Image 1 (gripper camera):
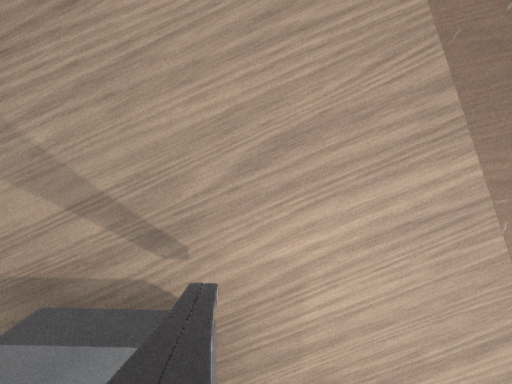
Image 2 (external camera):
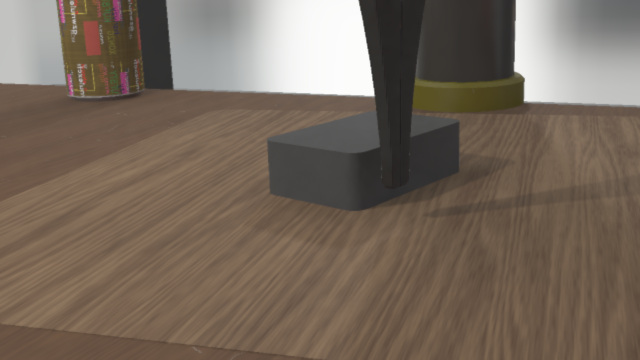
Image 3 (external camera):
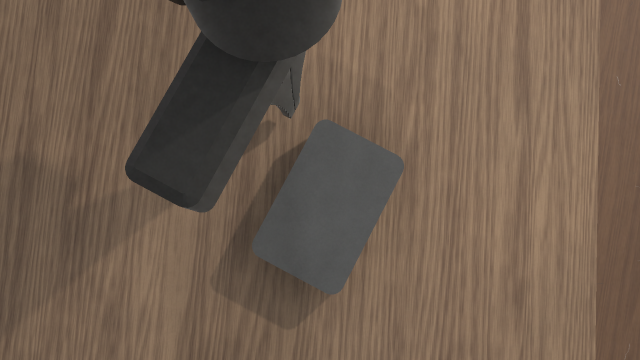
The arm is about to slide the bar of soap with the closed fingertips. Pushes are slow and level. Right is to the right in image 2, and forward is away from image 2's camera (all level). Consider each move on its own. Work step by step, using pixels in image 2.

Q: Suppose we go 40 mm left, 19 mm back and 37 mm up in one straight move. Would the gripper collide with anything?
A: Path of the gripper's tip: [395, 185] to [294, 110]
Height above the table: 15 mm to 51 mm
Nothing is in the way.
Answer: No

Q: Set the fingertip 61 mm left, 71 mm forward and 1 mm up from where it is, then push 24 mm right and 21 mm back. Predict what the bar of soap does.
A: Center of mass: [366, 155]
Path: [261, 151] to [308, 159]
Looking along the push, its line passes 28 mm right of the center of mass.
Pushing on the right turns it counterclockwise.
Answer: It slides, and turns counterclockwise by about 15° (seen from above).
